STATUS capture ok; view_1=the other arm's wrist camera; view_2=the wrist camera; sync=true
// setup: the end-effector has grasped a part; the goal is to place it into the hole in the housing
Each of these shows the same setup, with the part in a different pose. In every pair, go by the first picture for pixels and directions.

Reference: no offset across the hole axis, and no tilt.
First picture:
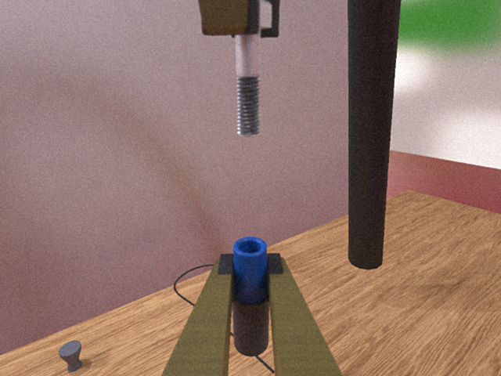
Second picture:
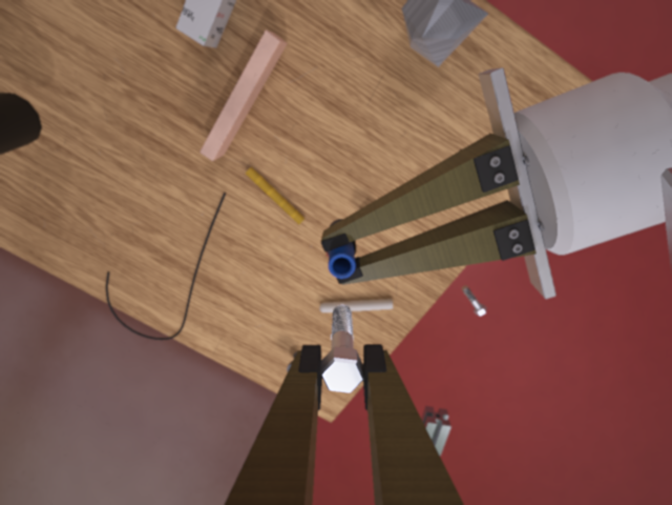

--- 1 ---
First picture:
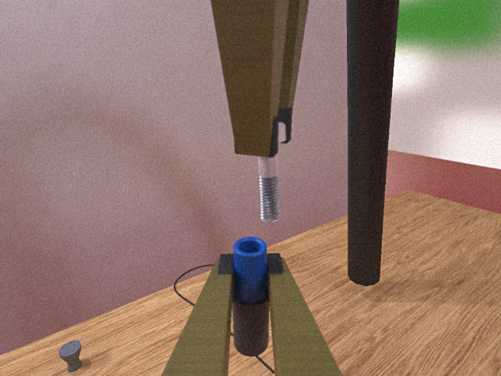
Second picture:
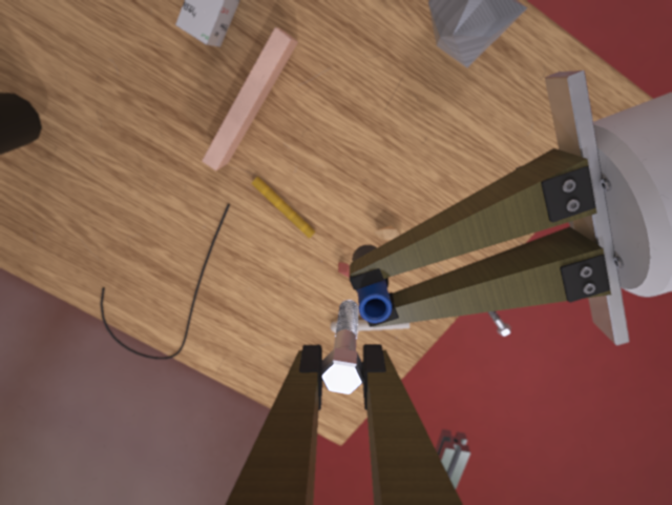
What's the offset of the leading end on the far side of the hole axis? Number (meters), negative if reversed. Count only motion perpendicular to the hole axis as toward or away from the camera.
0.0090
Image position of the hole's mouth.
(250,245)

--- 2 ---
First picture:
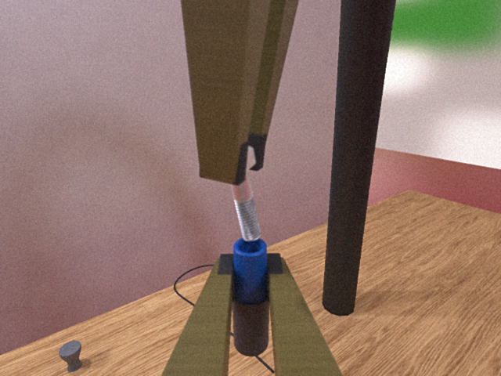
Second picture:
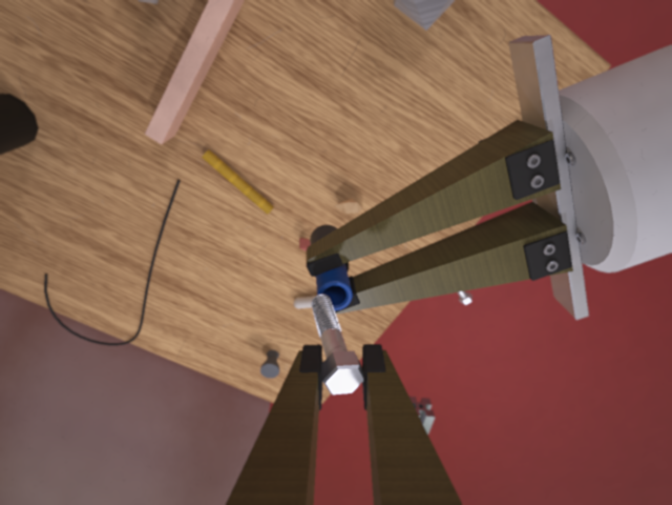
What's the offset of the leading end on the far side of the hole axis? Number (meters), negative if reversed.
0.0059
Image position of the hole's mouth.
(250,245)

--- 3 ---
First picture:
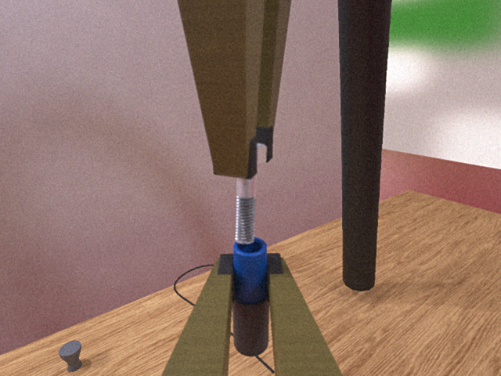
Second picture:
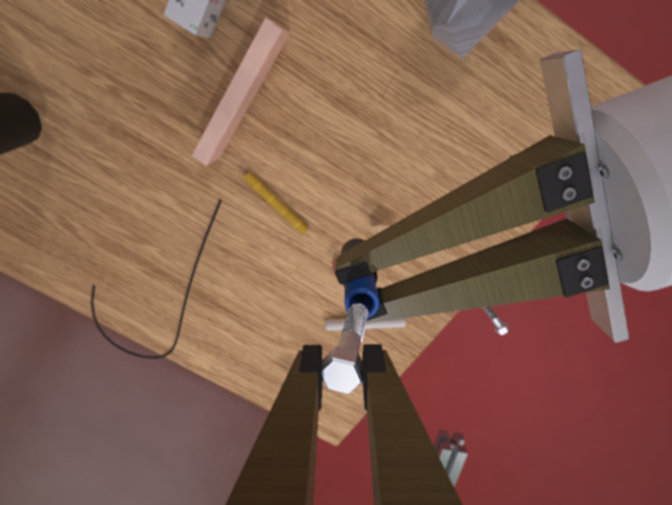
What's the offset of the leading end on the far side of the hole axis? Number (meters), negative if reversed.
0.0024
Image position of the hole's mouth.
(250,245)
